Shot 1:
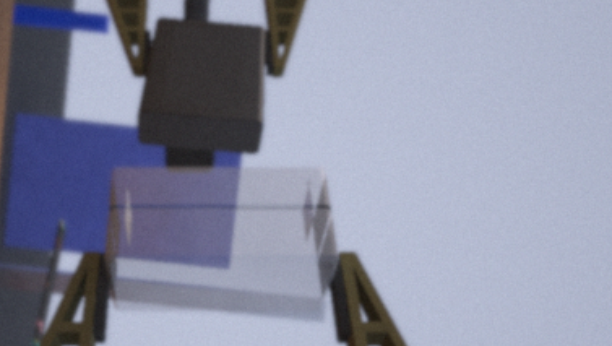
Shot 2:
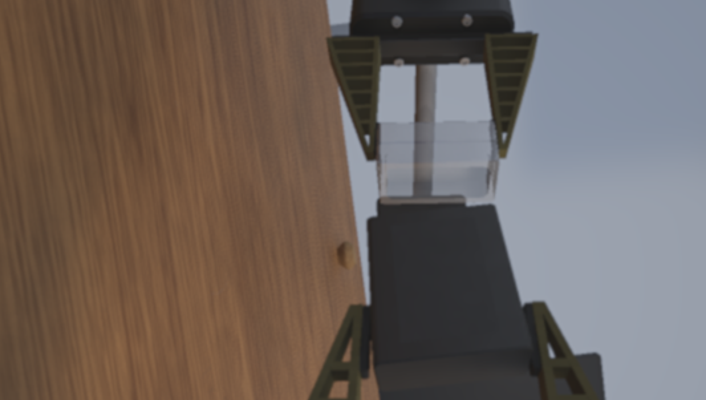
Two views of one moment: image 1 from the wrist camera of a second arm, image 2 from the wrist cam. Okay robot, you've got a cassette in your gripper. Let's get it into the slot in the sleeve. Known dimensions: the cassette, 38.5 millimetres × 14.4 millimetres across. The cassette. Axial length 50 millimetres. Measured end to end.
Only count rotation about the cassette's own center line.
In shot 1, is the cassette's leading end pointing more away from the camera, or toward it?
Toward
